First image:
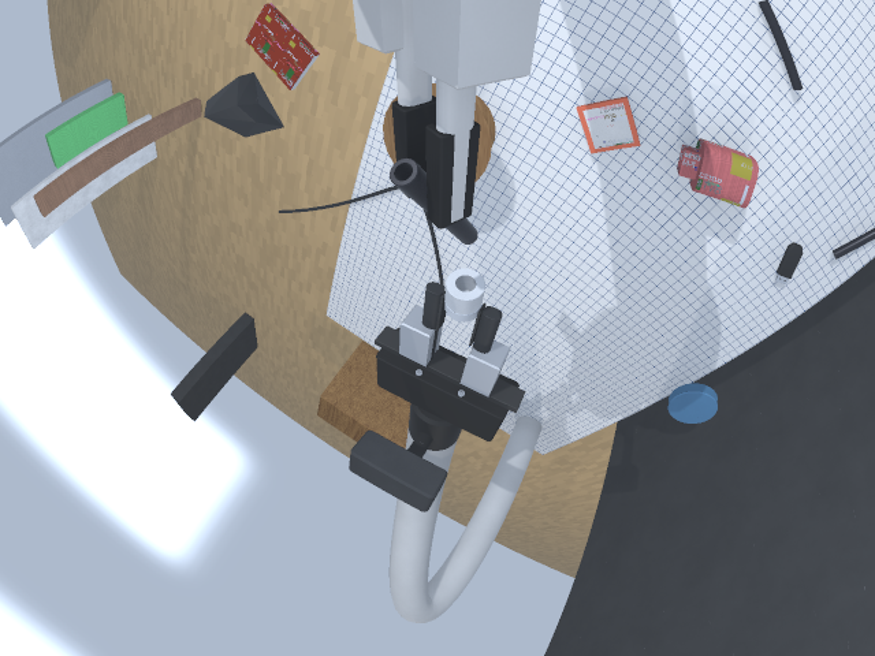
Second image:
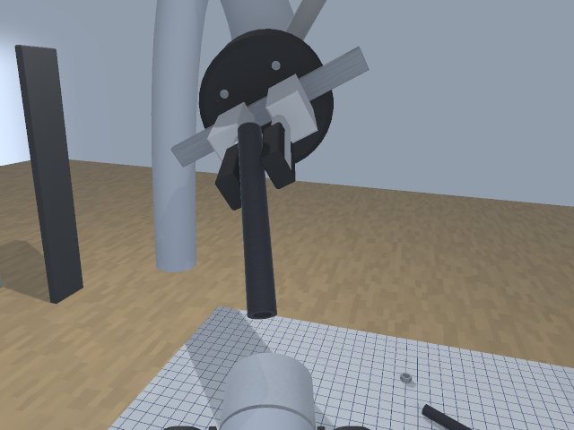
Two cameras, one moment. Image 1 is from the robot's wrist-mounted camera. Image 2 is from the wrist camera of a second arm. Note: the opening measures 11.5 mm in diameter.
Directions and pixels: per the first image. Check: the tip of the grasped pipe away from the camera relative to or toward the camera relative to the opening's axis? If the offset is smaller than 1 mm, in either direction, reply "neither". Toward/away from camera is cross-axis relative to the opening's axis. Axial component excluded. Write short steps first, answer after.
The first image: tip at (468, 235), opening at (465, 283)
The second image: tip at (262, 315), opening at (269, 383)
Let g be the gap along the axis, d the offset away from the first image's camera, and s the offset to the right in the first image
s ≈ -1.4 mm
In the first image it looks 23.7 mm out along the axis: 0.6 g + 0.8 d = 23.7
In the second image it looks 20.4 mm out along the axis: 0.76 g - 0.62 d - 0.2 s = 20.4
Solving: g = 31.4 mm, d = 6.1 mm
Final answer: Away
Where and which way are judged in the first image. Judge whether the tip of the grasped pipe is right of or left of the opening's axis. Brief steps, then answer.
Tip at (468, 235), opening at (465, 283)
Gap along the axis ≈ 31.4 mm
Pushed straight in, it lands at (464, 274)
Its miss has a component of 2.5 px left
Scale that way ≈ 1.82 px/mm
Offset = 2.5 / 1.82 = 1.4 mm
Final answer: Left
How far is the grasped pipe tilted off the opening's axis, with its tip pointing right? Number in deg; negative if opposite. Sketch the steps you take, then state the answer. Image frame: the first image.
Tip at (468, 235)
50 mm back along its center line: (433, 200)
If it were straight, that would be at (476, 149)
The difference has a component of 36.9 px left
At about 2.65 px/mm, that's 36.9 / 2.65 = 13.9 mm
Its rear end leans asin(13.9 / 50) = 16° that way, so its tip points right
Final answer: 16
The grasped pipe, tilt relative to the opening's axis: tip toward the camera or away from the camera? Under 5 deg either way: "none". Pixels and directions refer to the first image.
Away
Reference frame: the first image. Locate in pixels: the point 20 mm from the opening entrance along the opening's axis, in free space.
(468, 259)
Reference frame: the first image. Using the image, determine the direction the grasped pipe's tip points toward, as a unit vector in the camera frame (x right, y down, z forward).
[0.34, 0.00, 0.94]
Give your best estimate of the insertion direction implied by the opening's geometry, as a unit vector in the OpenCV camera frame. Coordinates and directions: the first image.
[0.00, 0.47, 0.88]
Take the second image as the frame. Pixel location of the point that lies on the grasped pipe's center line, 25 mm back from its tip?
(257, 244)
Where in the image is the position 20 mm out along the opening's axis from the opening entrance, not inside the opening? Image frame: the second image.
(271, 327)
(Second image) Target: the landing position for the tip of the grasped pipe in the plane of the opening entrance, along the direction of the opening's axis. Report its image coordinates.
(256, 397)
